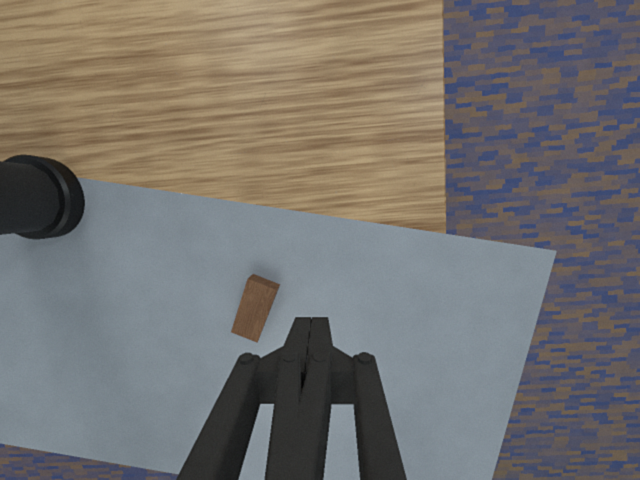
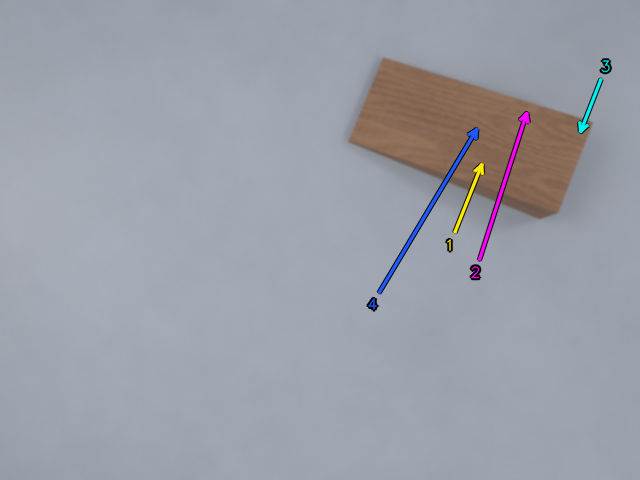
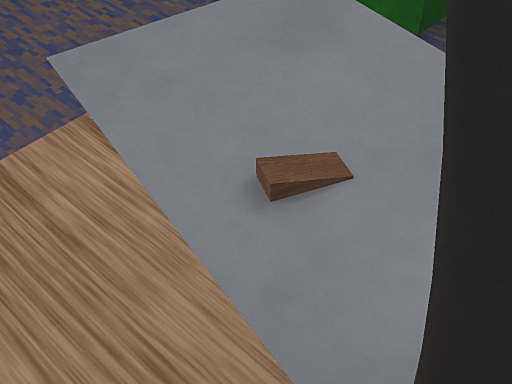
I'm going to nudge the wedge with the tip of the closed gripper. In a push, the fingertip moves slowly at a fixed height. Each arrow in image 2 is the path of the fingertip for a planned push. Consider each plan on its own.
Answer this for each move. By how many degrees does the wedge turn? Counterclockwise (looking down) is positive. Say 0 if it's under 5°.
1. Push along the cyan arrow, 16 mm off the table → -14
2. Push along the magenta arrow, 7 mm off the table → 46
